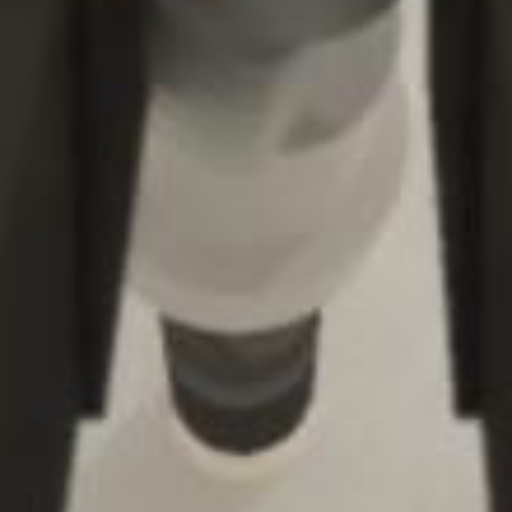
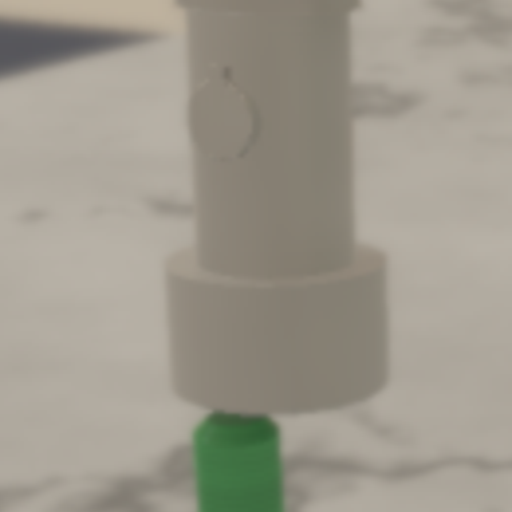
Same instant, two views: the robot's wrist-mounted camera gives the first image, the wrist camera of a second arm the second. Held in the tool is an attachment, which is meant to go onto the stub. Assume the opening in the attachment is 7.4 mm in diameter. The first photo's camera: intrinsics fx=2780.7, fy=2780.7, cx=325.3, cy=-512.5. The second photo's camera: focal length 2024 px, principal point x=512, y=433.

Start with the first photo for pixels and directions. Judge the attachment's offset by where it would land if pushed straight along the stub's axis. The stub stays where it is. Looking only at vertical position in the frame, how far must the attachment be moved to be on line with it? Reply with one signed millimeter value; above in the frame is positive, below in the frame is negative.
+3.6 mm
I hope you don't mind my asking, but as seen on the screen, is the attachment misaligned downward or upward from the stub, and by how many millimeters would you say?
Downward, 3.6 mm
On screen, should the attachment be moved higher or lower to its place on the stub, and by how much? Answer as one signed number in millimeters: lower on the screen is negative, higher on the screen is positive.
+3.6 mm
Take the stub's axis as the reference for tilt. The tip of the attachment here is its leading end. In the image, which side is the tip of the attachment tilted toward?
Left
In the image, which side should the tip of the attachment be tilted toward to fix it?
Right
